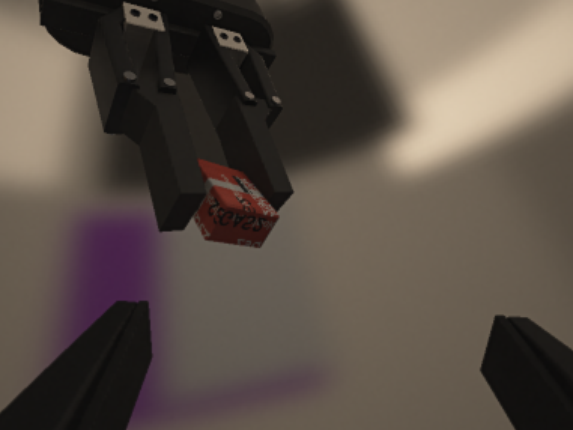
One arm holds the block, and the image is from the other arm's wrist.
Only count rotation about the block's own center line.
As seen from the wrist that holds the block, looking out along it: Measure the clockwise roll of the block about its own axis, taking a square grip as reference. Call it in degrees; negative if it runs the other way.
-15

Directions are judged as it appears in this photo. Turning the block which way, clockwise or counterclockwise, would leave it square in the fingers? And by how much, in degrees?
Counterclockwise, 15°

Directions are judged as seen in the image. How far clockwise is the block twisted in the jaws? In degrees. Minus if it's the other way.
15

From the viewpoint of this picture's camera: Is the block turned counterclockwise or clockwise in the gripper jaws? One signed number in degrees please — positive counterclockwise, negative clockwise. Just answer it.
-15
